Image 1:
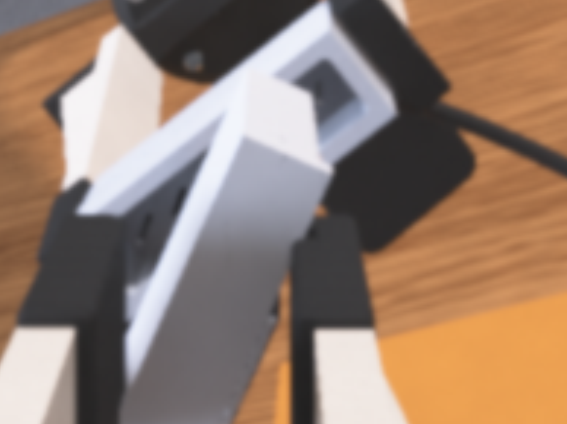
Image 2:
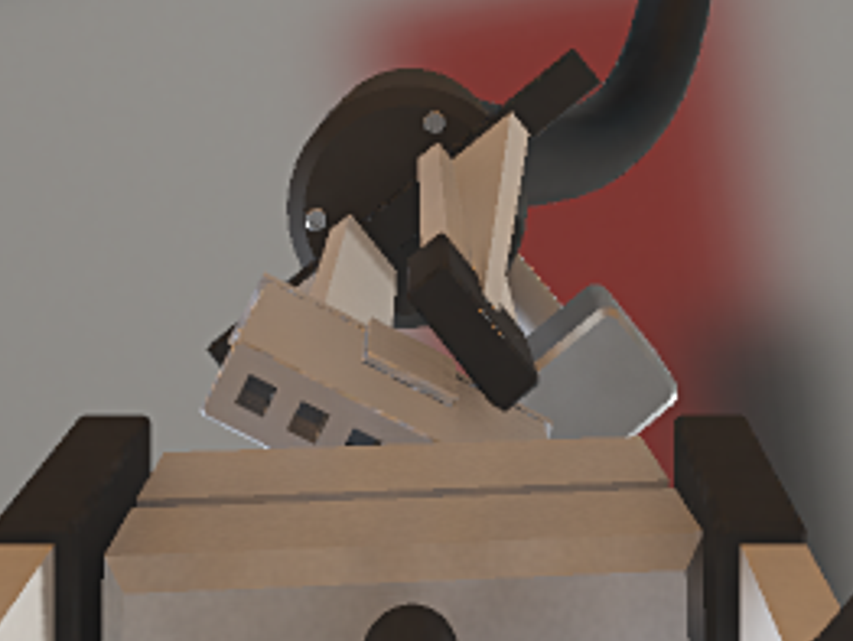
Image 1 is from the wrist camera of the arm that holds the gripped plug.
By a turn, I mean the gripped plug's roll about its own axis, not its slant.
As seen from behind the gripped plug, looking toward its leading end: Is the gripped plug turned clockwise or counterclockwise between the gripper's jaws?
Clockwise
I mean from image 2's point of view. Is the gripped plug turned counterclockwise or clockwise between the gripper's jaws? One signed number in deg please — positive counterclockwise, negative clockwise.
24
